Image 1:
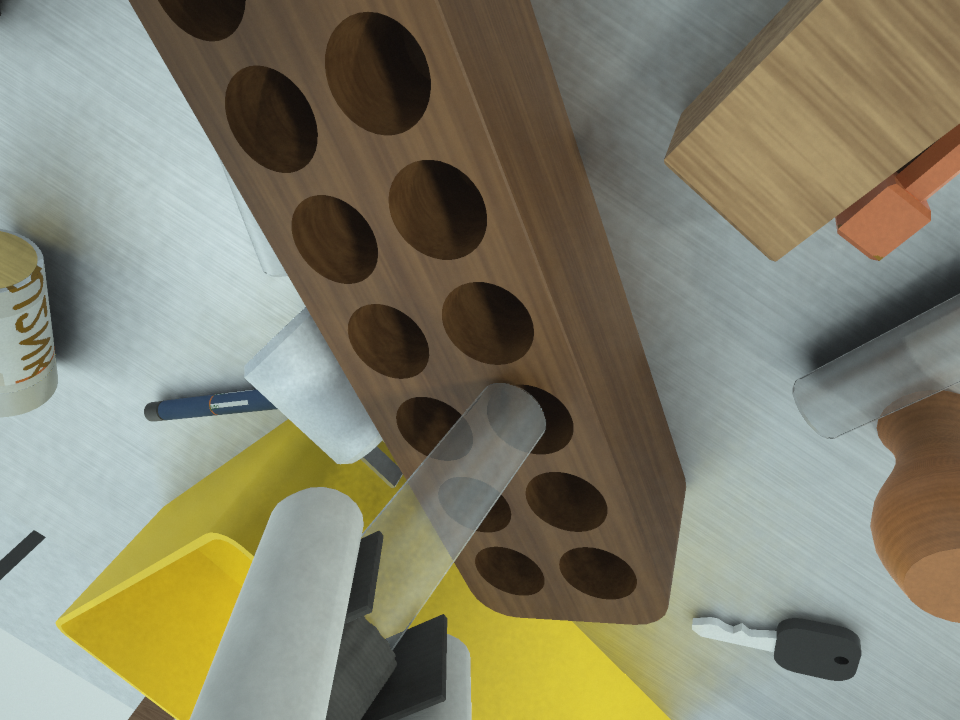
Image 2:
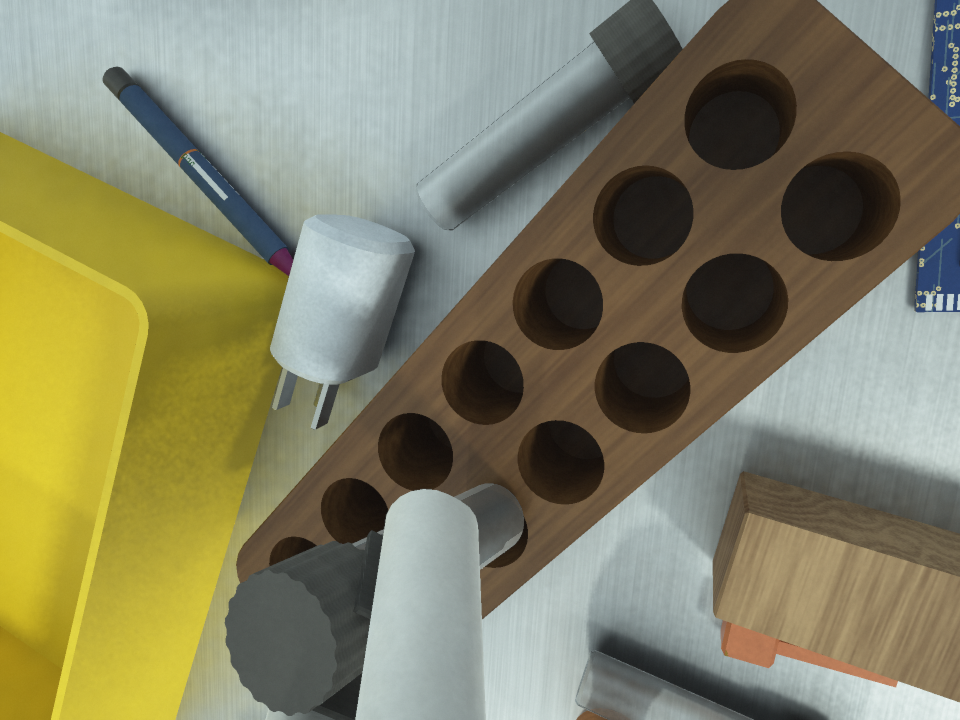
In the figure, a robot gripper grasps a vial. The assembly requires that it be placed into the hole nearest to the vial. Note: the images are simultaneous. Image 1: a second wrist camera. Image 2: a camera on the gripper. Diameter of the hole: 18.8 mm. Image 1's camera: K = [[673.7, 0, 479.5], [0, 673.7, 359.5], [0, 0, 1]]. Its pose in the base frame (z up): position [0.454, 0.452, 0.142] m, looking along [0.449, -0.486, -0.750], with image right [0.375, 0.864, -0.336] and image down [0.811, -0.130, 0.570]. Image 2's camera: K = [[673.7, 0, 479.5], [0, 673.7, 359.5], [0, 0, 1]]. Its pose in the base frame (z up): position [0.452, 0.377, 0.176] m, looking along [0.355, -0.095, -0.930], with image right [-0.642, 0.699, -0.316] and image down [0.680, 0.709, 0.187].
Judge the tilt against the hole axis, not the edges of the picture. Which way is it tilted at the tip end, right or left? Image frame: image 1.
right
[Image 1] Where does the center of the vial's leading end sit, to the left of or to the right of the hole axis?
Left
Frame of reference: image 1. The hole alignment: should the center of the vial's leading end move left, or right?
Right
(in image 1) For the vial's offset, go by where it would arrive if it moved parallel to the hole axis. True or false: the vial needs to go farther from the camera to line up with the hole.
True
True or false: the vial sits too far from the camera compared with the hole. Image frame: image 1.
False
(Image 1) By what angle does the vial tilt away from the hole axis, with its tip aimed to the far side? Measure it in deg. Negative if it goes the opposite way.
-6
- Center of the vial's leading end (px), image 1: (514, 409)
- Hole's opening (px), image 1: (529, 420)
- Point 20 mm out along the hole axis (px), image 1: (499, 489)
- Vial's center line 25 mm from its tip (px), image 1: (449, 494)
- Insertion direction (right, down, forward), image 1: [0.34, -0.57, 0.75]
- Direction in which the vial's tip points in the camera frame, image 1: [0.50, -0.56, 0.65]
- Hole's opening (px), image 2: (487, 529)
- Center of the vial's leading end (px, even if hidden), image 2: (494, 516)
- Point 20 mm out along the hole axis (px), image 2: (456, 571)
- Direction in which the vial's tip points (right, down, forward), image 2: [0.43, -0.03, 0.90]
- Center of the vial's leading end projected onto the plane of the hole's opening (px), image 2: (496, 513)
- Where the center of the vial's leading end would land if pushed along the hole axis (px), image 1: (516, 405)
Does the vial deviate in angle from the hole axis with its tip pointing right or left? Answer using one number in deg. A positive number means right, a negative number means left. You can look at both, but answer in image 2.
7
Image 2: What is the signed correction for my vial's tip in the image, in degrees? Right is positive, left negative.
-7°
